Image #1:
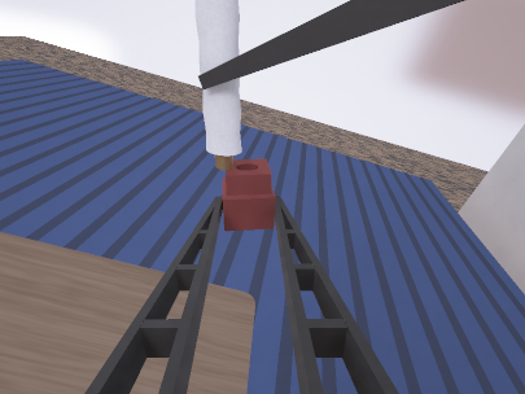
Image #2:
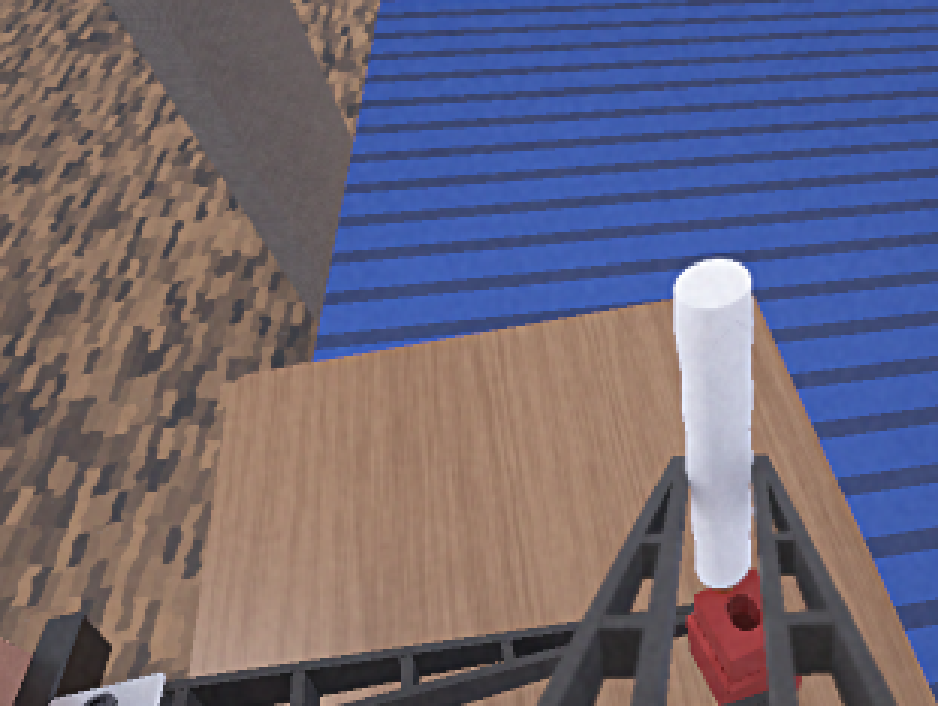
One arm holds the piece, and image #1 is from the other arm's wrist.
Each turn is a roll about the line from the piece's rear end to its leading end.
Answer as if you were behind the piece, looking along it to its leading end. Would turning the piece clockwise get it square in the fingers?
No

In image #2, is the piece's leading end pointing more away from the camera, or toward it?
Away

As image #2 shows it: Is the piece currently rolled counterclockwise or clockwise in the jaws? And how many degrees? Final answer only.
Clockwise, 15 deg
